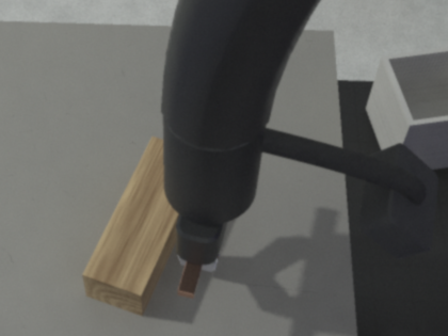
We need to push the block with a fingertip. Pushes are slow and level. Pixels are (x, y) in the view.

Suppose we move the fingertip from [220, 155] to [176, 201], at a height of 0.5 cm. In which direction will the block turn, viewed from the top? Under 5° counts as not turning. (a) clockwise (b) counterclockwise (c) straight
c
